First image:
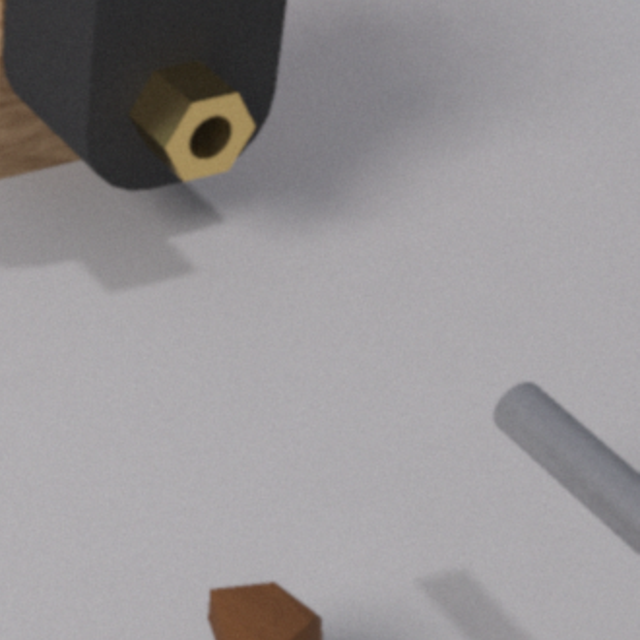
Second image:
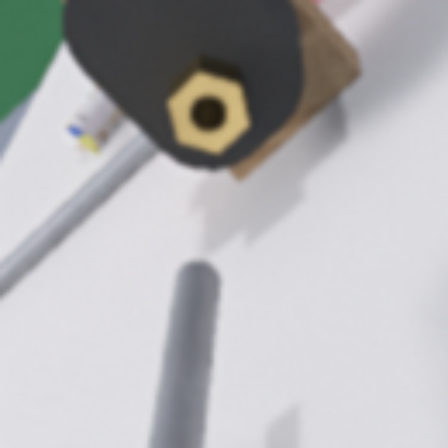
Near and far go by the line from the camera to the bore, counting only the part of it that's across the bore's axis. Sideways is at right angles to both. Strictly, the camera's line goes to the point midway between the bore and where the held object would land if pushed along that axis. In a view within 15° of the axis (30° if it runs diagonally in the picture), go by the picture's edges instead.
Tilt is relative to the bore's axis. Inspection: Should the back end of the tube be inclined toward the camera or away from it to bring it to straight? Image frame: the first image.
The back end should be inclined 2.2° away from the camera.
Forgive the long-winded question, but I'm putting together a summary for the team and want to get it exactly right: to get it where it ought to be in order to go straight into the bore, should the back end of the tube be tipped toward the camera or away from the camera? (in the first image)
Away
